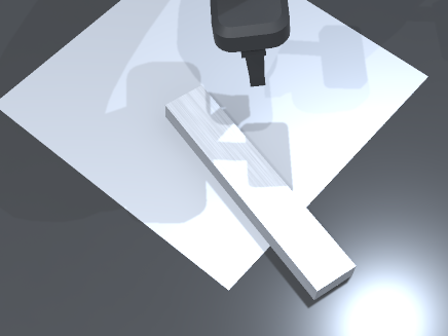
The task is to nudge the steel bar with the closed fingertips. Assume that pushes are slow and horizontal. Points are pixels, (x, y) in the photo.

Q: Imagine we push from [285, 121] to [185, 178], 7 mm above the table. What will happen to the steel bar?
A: It slides, and turns counterclockwise by about 40° (seen from above).
